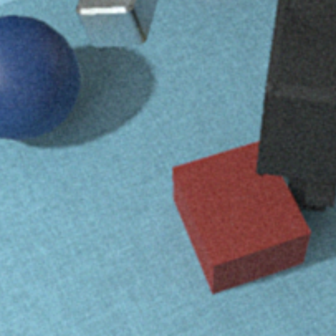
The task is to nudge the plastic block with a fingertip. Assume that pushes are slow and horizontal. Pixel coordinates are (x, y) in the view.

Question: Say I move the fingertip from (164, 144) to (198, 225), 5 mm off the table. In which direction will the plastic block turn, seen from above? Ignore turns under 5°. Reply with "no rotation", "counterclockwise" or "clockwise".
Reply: counterclockwise

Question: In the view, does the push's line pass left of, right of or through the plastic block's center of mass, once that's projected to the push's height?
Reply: Left of it

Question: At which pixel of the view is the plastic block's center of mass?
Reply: (238, 215)
